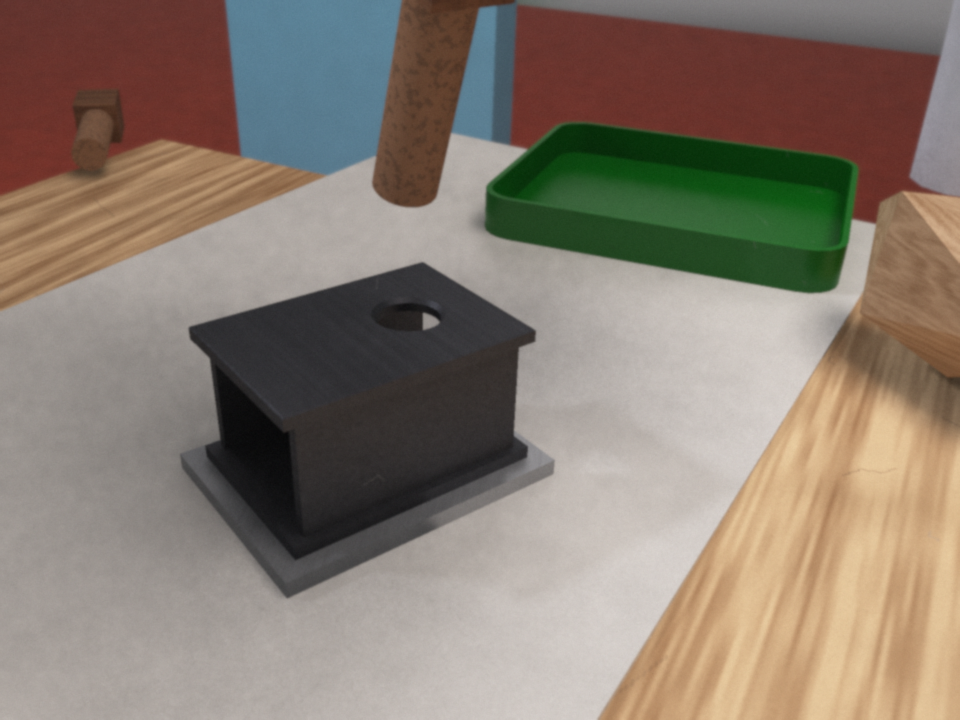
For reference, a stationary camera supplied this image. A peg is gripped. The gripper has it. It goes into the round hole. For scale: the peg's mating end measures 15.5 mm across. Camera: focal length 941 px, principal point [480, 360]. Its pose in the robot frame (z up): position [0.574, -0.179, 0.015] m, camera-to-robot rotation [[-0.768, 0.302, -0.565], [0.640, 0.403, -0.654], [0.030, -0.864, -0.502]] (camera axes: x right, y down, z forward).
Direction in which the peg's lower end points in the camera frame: [-0.21, 0.68, 0.70]
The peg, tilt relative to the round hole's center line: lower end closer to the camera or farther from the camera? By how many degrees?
Farther, 16°
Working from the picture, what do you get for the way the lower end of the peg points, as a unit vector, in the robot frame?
[-0.03, -0.32, -0.95]
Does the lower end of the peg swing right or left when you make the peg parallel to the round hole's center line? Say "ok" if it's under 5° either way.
Right
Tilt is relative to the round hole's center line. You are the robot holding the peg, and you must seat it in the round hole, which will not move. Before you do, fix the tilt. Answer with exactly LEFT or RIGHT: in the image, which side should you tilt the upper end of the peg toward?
LEFT
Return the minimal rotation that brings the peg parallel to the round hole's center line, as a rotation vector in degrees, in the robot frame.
[19, -2, 0]
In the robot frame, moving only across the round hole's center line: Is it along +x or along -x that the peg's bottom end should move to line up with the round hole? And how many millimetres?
-x, 0.1 mm
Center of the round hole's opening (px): [408, 313]
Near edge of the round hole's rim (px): [408, 329]
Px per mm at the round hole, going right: 4.0
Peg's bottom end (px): [404, 186]
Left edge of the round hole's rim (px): [375, 313]
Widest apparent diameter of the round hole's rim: 65 px
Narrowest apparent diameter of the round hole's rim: 30 px
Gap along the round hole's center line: 33.1 mm
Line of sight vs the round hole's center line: 63°
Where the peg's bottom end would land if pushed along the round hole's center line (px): [406, 312]
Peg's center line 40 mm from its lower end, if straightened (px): [403, 7]
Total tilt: 19°
